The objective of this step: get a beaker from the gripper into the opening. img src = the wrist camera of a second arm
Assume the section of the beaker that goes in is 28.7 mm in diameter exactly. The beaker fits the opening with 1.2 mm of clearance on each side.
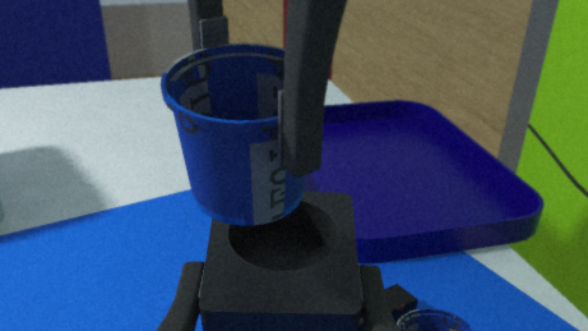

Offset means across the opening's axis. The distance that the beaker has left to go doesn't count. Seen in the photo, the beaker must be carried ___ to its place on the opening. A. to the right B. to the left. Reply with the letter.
A

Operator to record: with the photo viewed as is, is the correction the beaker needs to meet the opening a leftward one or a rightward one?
Rightward

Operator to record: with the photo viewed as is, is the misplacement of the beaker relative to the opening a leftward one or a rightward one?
Leftward

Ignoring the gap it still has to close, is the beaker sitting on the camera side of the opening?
Yes

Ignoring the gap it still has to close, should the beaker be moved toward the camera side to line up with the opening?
No
